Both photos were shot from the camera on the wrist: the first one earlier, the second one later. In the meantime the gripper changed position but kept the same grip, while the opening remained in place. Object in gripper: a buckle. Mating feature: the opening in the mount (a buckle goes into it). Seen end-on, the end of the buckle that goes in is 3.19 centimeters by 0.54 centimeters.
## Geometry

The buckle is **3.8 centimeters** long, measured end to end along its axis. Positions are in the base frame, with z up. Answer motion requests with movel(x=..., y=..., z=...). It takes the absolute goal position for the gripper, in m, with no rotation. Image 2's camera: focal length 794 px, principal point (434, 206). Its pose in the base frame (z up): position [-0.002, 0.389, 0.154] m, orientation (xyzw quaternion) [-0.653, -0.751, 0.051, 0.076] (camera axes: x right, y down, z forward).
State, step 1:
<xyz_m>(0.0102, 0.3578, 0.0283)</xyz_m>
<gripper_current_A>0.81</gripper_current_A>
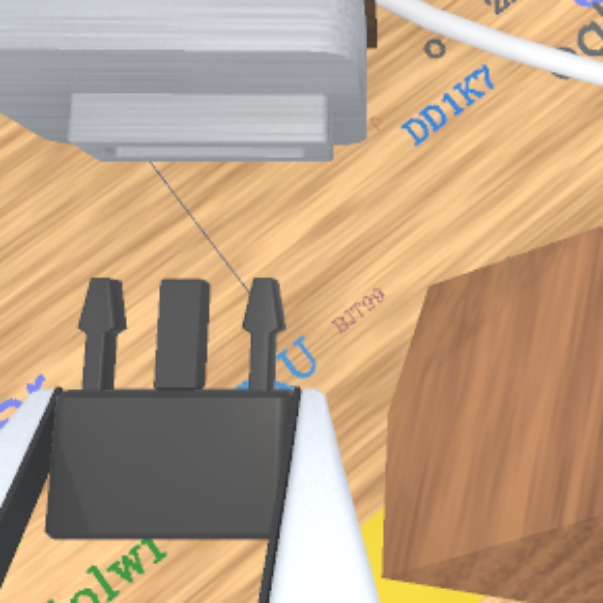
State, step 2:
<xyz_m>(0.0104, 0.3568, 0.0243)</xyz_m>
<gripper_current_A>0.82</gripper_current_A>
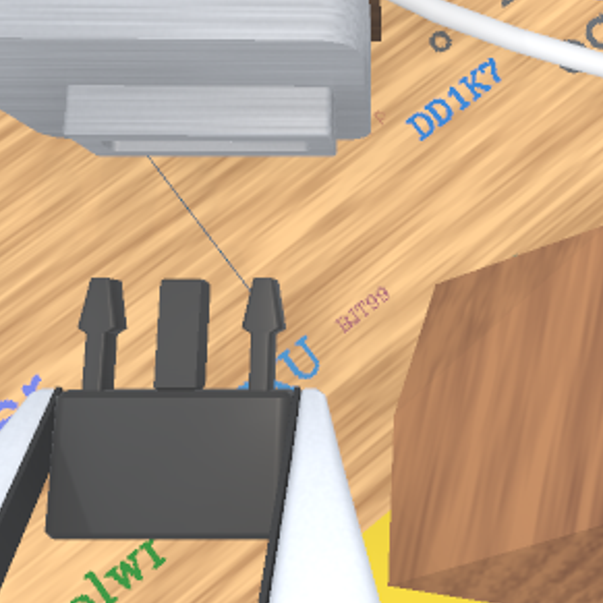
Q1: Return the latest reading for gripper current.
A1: 0.82 A

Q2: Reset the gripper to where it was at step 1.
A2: movel(x=0.0102, y=0.3578, z=0.0283)

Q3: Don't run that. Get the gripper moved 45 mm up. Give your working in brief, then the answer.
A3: Now at (0.0104, 0.3568, 0.0243)
Move by (0.0000, 0.0000, 0.0450)
x: 0.0104 + 0.0000 = 0.0104
y: 0.3568 + 0.0000 = 0.3568
z: 0.0243 + 0.0450 = 0.0693
=> movel(x=0.0104, y=0.3568, z=0.0693)
